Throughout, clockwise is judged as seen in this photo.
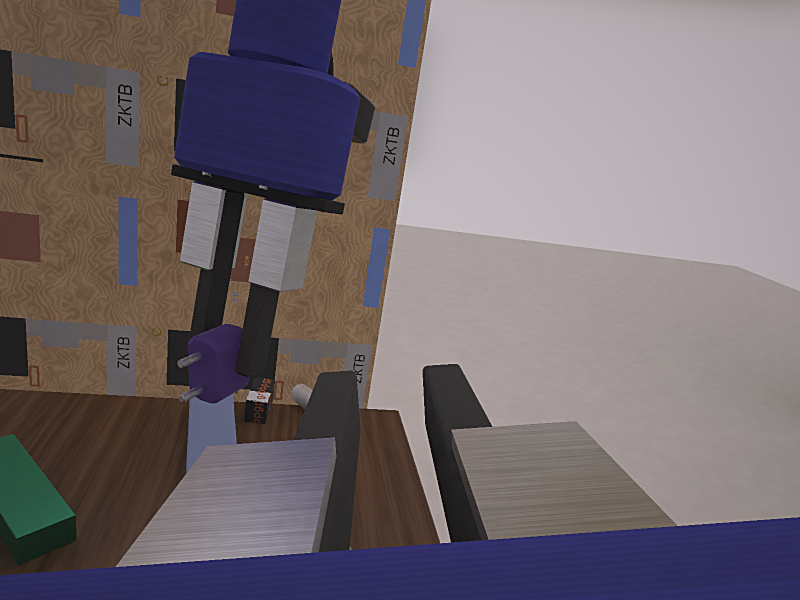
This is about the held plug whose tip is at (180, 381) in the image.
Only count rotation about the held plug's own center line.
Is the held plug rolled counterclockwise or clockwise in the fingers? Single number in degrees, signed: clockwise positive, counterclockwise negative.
-5
